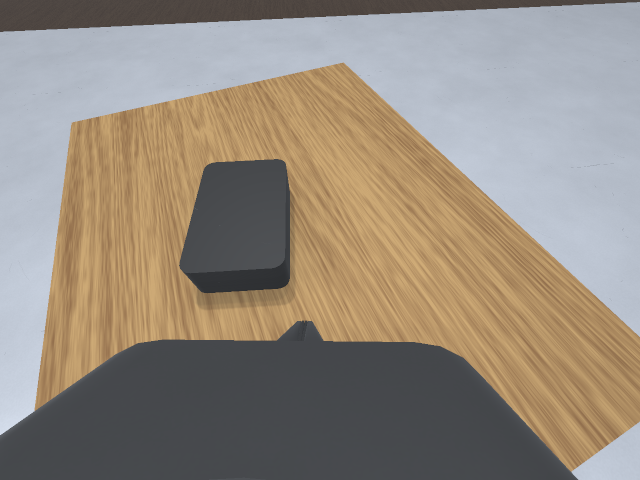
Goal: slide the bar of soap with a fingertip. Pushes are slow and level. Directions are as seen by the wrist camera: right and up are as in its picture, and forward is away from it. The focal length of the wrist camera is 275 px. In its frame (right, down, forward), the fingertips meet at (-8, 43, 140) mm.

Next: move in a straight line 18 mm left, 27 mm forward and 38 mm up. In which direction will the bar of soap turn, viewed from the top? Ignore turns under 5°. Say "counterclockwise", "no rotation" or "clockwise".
counterclockwise
